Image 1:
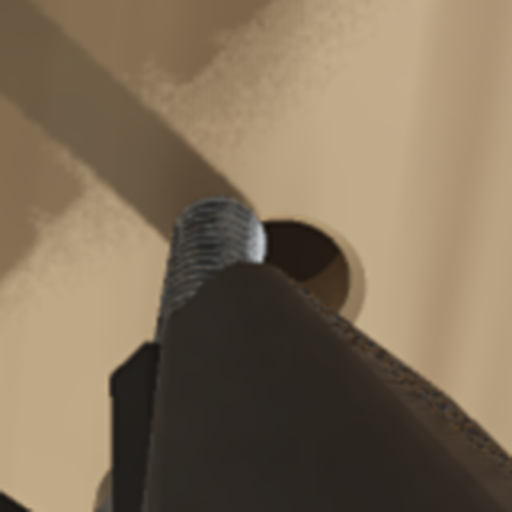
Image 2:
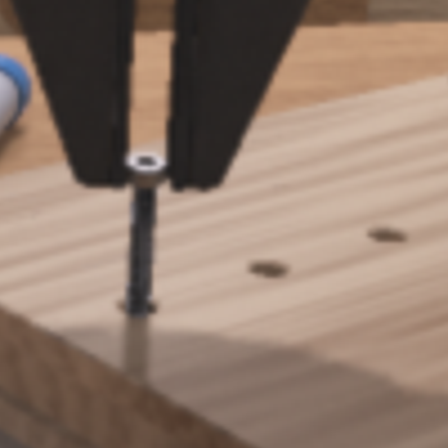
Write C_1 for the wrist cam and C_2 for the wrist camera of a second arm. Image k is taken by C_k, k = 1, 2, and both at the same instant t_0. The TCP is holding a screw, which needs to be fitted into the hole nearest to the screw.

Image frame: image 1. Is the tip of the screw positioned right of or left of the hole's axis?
Left

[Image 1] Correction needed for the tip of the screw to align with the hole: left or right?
Right

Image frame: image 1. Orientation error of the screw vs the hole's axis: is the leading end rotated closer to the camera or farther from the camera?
Farther

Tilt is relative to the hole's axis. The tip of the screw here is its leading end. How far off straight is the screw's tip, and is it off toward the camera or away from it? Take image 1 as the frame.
4°, away from the camera

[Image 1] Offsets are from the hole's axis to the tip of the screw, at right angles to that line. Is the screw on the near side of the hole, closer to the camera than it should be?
Yes

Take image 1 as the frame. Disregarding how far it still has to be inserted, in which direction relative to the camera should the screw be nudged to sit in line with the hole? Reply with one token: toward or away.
away

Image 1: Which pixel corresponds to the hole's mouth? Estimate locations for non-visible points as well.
x=279, y=288

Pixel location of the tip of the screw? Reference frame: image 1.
x=218, y=236

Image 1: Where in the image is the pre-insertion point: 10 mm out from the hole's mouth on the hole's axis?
x=287, y=468

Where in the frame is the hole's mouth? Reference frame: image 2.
x=138, y=305

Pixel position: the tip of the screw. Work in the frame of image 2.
x=137, y=313

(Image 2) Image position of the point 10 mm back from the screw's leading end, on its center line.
x=142, y=234

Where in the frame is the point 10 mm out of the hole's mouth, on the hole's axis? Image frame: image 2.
x=142, y=223

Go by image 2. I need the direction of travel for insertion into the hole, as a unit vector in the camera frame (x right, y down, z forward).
[-0.06, 0.88, 0.47]

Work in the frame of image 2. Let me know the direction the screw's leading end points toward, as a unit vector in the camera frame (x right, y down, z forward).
[-0.06, 0.82, 0.56]

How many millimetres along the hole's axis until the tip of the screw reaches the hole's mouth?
0 mm

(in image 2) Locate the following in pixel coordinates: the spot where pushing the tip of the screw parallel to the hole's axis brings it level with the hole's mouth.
x=137, y=315

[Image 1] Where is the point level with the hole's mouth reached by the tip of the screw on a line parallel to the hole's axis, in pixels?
x=218, y=231
